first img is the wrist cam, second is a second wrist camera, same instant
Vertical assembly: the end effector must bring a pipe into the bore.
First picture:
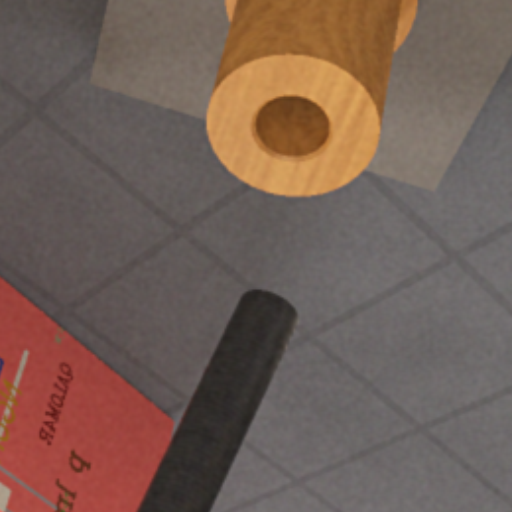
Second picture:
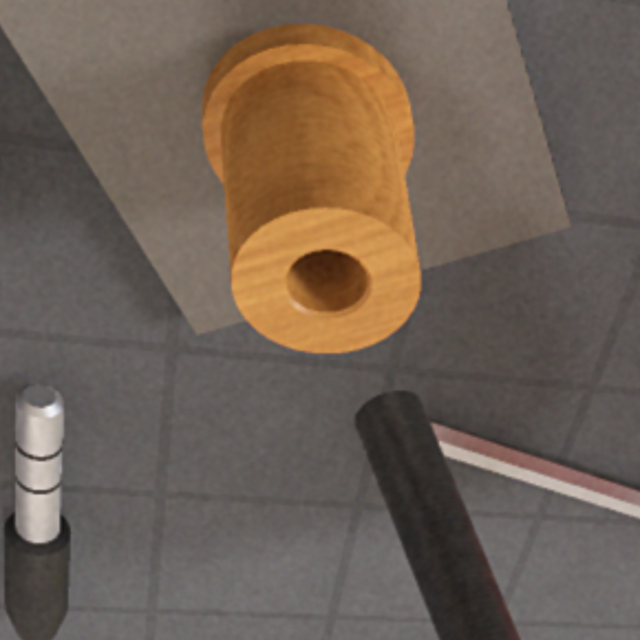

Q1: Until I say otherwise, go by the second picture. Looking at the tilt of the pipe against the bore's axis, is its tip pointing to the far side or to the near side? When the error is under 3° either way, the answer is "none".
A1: Near side

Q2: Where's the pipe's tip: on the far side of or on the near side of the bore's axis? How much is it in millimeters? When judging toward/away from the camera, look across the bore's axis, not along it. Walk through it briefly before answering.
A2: The second picture: tip at (388, 414), bore at (327, 284)
The first picture: tip at (269, 310), bore at (291, 129)
Let g be the gap along the axis, d the offset away from the second picture's camera, and s the offset to the right in the second picture
s ≈ 4.7 mm
In the second picture it looks 12.9 mm out along the axis: 0.67 g + 0.74 d - 0.01 s = 12.9
In the first picture it looks 19.8 mm out along the axis: 0.65 g - 0.3 d + 0.7 s = 19.8
Solving: g = 23.6 mm, d = -3.9 mm
=> 3.9 mm to the near side

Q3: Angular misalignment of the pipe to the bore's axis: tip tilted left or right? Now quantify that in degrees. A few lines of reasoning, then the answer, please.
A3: Tip at (388, 414)
20 mm back along its center line: (454, 576)
If it were straight, that would be at (410, 570)
The difference has a component of 44.0 px right
At about 10.41 px/mm, that's 44.0 / 10.41 = 4.2 mm
Its rear end leans asin(4.2 / 20) = 12° that way, so its tip points left
=> 12° left

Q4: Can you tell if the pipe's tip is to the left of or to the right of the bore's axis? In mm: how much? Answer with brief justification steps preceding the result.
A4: Tip at (388, 414), bore at (327, 284)
Gap along the axis ≈ 23.6 mm
Pushed straight in, it lands at (366, 253)
Its miss has a component of 42.5 px right
Scale that way ≈ 9.13 px/mm
Offset = 42.5 / 9.13 = 4.7 mm
=> 4.7 mm right
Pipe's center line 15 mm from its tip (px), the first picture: (219, 415)
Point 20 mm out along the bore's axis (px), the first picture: (266, 248)
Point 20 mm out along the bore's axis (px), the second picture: (343, 418)
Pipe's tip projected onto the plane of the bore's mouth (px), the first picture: (298, 169)

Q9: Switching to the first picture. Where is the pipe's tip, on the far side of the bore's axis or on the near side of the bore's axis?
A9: Far side

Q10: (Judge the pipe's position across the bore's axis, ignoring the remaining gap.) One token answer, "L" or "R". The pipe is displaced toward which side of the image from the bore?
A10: R

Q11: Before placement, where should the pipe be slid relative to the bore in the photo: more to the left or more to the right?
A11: It should be slid more to the left.
